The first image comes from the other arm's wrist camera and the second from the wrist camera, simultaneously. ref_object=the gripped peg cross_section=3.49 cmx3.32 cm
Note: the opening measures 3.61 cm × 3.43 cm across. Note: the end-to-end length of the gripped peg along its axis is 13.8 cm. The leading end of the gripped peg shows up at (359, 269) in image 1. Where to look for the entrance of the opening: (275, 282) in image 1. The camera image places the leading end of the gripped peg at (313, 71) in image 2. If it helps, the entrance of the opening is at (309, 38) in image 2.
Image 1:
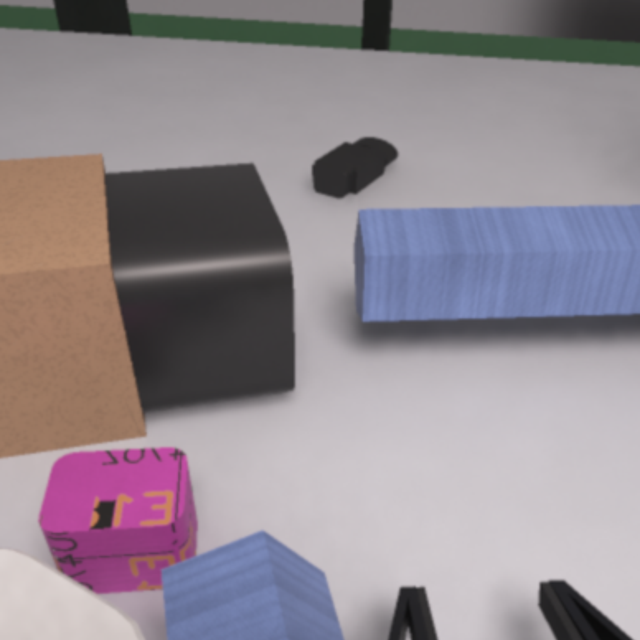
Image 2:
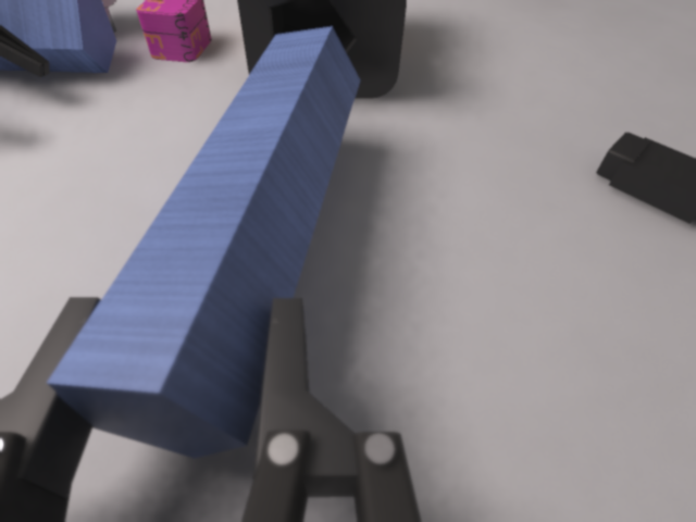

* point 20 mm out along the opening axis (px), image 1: (337, 275)
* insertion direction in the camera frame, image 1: [-0.96, 0.16, -0.22]
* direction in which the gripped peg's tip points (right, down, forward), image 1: [-1.00, 0.04, -0.08]
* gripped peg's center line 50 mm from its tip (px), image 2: (278, 146)
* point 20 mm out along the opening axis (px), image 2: (307, 60)
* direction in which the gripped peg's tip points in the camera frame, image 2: [0.17, -0.75, 0.64]
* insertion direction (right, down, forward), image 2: [-0.01, -0.77, 0.64]
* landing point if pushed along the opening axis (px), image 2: (316, 38)
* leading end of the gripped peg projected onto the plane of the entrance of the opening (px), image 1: (273, 278)
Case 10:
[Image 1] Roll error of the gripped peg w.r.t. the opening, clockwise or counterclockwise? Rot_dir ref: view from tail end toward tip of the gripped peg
clockwise
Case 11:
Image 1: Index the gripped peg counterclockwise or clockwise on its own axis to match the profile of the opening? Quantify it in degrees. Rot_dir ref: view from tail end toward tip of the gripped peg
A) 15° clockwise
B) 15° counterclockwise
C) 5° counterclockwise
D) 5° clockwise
C
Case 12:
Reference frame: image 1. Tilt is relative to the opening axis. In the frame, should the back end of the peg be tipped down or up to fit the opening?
up
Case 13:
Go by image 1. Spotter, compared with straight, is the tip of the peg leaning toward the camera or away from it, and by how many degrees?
Away from the camera, 9°
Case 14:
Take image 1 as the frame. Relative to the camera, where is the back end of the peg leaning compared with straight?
Toward the camera
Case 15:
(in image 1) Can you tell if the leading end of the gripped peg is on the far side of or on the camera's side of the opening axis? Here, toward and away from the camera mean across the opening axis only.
far side
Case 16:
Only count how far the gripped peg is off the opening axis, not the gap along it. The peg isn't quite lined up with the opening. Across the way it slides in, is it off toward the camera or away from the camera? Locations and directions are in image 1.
away
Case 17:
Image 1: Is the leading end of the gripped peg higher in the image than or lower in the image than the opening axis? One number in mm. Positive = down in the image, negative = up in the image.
-1.3
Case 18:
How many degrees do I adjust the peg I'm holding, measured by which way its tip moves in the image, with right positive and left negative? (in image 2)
-10°
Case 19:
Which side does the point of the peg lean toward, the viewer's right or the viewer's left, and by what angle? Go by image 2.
The viewer's right, 10°
